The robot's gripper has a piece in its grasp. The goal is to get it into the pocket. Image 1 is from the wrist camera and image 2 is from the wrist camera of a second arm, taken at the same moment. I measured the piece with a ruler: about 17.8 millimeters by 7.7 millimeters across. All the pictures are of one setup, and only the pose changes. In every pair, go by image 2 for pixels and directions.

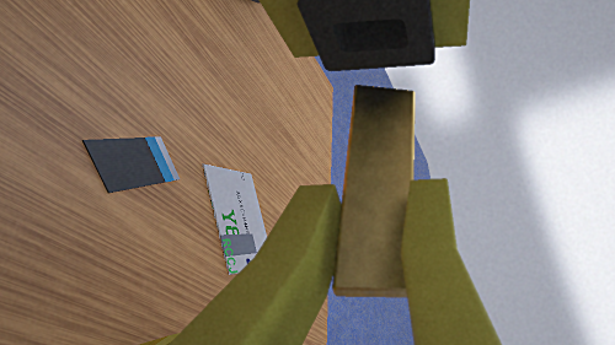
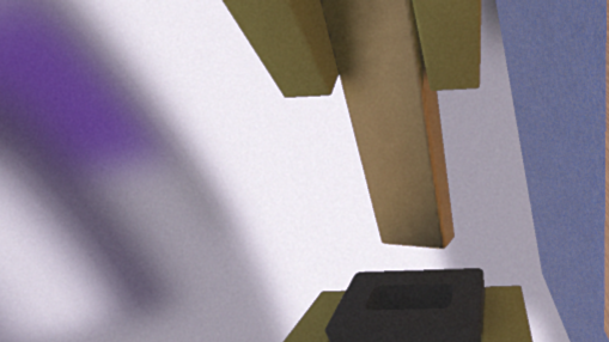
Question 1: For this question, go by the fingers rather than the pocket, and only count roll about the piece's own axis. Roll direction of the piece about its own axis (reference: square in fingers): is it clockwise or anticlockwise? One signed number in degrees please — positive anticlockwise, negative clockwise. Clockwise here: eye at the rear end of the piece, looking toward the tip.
-14

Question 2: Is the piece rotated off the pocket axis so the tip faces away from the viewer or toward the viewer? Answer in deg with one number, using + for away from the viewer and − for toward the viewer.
-3

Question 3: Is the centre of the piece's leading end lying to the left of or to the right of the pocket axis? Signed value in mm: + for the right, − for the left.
+4.7
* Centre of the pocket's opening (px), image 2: [410, 296]

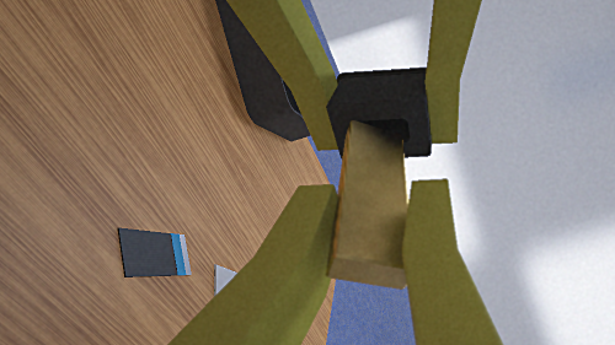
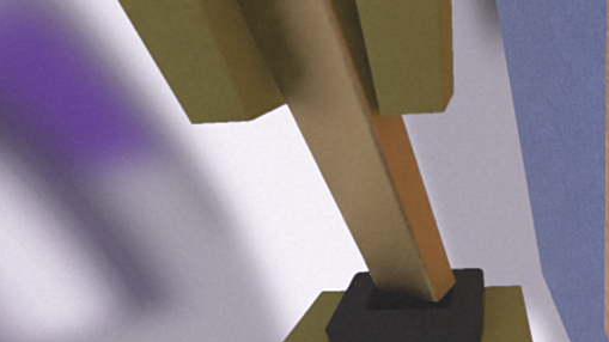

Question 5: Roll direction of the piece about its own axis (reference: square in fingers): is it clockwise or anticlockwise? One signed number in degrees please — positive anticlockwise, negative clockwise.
-27

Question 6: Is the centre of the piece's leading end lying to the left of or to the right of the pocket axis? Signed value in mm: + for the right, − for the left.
+1.7
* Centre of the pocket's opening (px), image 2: [410, 296]

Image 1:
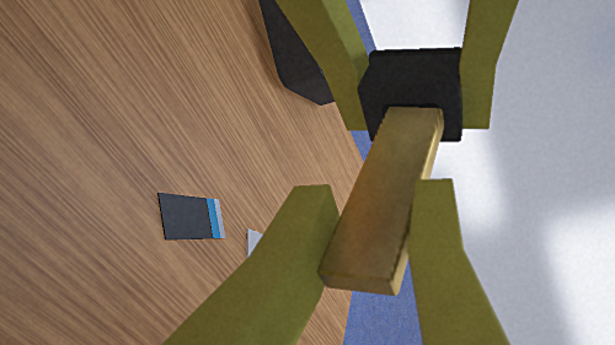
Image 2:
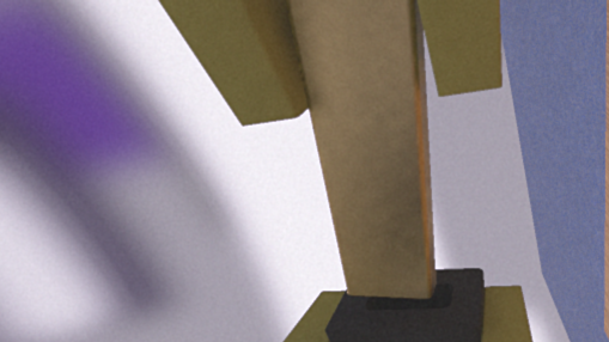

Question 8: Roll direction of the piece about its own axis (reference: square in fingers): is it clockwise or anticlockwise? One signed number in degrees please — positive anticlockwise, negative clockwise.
+1

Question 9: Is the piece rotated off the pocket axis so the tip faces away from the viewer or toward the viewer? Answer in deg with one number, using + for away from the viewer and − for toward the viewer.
-3

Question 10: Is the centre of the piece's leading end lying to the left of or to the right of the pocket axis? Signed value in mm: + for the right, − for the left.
-3.1
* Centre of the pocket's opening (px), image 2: [410, 296]

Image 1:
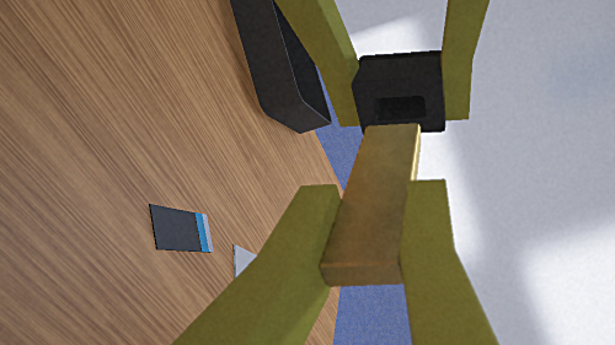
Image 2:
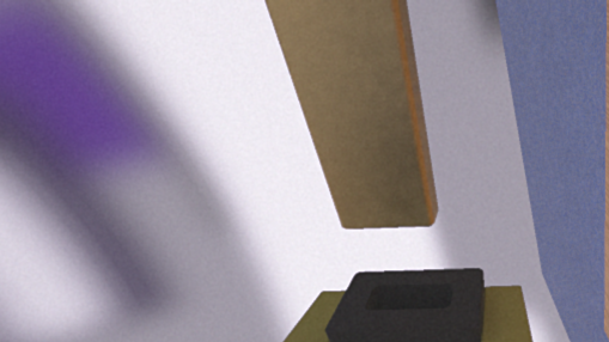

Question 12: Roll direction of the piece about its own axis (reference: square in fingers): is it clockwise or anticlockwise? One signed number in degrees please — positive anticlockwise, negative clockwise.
0

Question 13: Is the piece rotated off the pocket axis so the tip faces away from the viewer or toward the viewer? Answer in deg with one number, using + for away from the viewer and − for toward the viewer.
0

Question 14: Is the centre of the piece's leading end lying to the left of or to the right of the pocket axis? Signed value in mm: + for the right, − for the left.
0.0
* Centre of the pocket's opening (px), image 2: [410, 296]

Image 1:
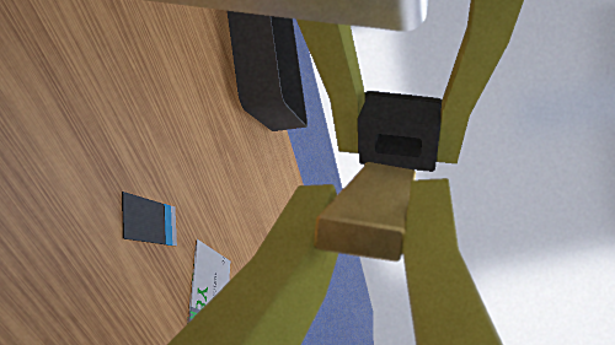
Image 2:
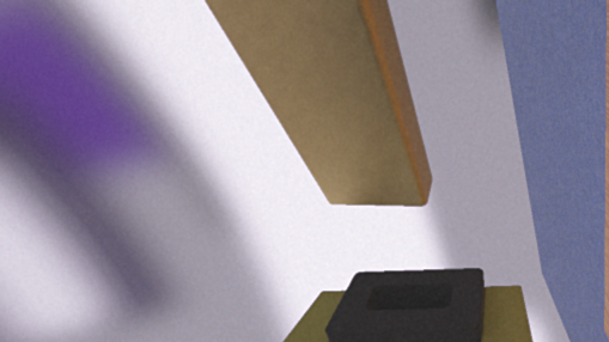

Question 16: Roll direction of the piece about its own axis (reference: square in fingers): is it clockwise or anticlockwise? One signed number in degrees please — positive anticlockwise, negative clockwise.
-14

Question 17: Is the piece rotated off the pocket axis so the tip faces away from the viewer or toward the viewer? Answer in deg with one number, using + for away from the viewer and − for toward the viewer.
+21

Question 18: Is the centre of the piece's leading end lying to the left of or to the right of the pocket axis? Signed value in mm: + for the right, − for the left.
-0.5
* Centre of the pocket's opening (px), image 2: [410, 296]

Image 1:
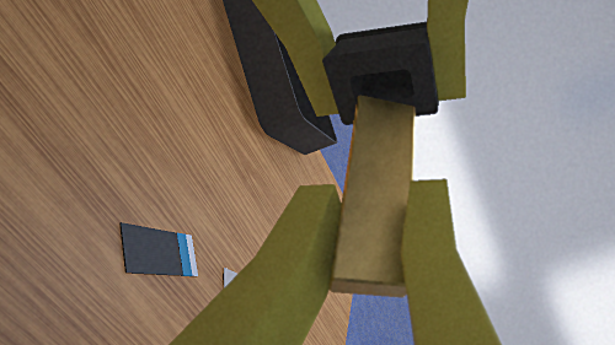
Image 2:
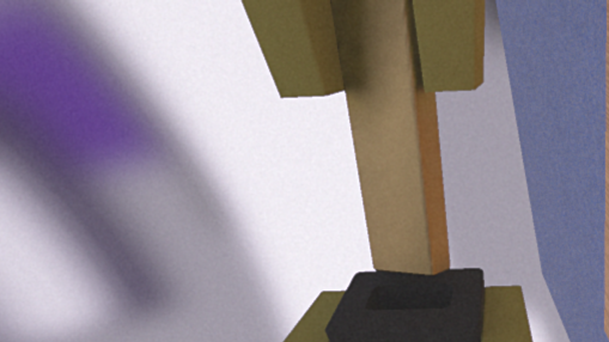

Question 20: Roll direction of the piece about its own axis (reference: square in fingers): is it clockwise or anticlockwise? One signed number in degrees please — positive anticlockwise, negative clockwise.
-21

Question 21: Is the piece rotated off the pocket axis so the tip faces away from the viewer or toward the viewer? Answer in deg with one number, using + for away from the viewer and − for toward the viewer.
-18

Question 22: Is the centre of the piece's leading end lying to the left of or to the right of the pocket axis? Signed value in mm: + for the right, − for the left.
+1.7
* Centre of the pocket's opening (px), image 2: [410, 296]
